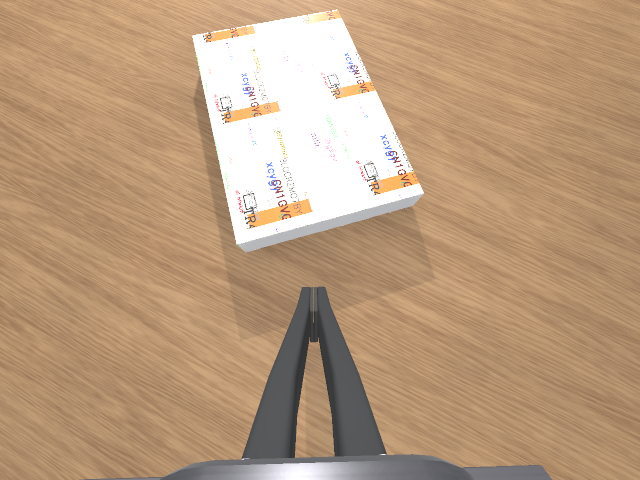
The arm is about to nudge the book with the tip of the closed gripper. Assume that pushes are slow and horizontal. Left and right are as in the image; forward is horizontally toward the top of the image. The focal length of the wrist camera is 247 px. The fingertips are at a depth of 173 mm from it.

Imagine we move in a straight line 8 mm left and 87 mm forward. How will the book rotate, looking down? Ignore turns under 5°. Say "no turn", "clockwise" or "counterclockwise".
no turn
